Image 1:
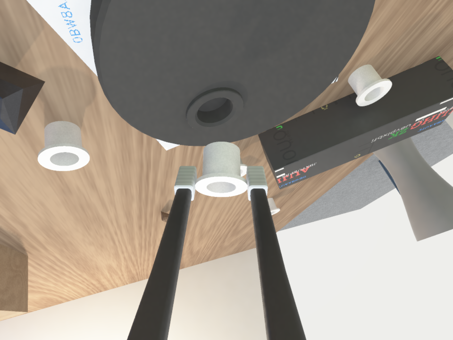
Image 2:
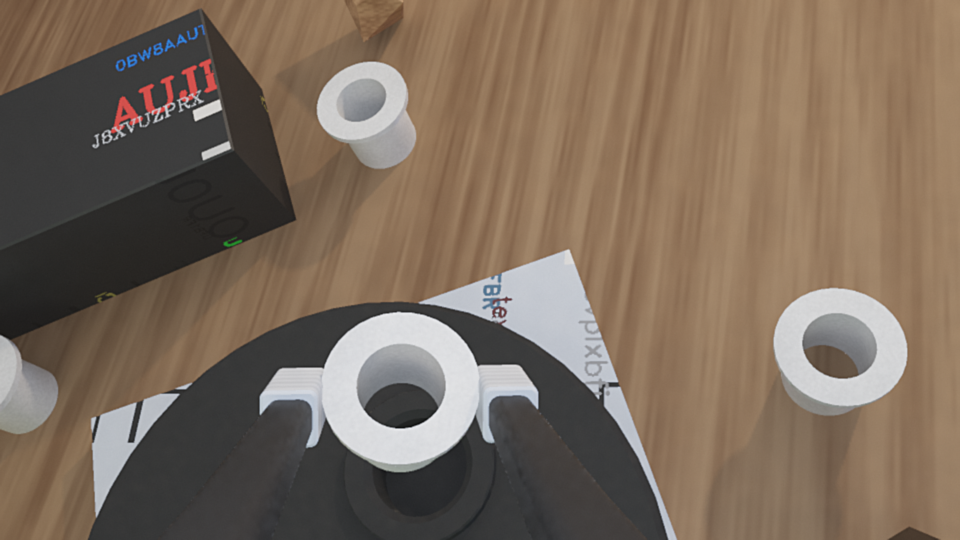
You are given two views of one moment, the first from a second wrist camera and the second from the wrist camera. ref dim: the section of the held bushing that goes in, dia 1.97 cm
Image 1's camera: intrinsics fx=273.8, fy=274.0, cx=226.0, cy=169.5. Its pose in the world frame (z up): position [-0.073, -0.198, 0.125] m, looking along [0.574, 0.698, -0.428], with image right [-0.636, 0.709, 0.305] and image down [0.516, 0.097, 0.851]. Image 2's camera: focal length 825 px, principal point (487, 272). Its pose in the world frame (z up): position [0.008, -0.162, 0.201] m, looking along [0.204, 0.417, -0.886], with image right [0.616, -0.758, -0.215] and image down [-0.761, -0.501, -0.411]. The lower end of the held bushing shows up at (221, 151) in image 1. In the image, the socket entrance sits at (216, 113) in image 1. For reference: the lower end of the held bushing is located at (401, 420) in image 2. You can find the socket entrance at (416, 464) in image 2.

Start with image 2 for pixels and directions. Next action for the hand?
Swing the held bushing's rear end 18 degrees left, pivoting on its leading end. Shift the held bushing 3.7 mm left and 3.5 mm down in the image. Then guide it straight in.

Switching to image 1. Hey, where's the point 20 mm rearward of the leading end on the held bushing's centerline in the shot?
(221, 185)

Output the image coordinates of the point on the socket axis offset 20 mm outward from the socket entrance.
(226, 141)

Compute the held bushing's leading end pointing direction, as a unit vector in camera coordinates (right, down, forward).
[0.00, -0.90, 0.44]

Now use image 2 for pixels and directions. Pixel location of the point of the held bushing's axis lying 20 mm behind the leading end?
(401, 387)

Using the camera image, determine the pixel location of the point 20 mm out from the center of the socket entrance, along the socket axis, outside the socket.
(386, 443)

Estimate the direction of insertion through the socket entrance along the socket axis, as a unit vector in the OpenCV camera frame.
[0.22, 0.41, 0.89]

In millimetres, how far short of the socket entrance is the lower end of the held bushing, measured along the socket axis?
23.0 mm

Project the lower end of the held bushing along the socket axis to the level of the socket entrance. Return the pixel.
(434, 447)

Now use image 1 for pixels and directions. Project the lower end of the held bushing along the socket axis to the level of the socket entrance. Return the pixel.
(209, 118)

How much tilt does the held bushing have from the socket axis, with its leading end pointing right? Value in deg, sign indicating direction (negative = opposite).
18
